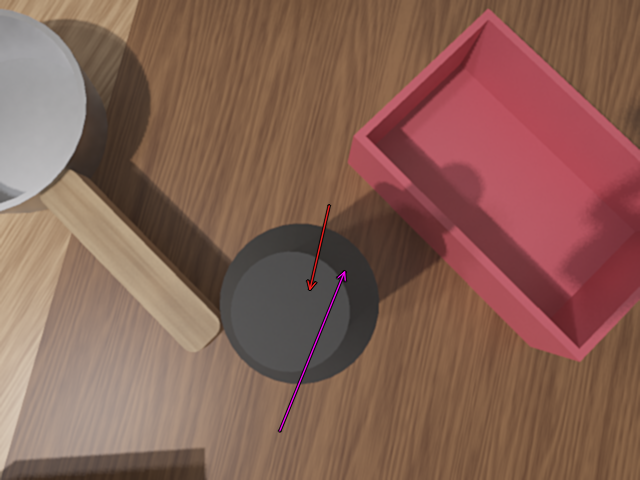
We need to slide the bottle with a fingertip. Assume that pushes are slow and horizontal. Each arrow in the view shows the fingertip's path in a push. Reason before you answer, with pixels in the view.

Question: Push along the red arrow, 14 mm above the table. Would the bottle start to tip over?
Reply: Center of mass: (304, 297)
Path: (329, 205) to (309, 289)
The push is 14 mm up, and the edge of the base is 27 mm past the center of mass.
Tipping takes table friction over about 1.9, and most tables have less.
Answer: No
